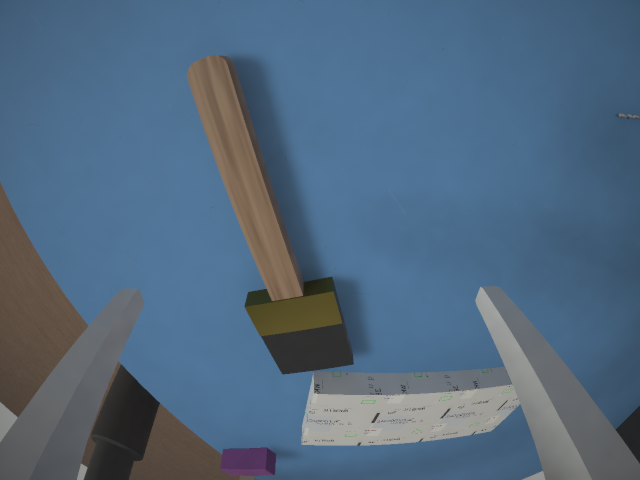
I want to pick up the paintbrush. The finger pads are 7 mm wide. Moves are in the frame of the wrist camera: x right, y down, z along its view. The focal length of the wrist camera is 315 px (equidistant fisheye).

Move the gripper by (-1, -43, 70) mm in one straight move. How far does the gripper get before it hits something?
About 76 mm

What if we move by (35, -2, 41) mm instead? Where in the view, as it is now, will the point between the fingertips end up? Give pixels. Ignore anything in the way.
(396, 275)

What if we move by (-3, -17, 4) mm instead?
(298, 239)
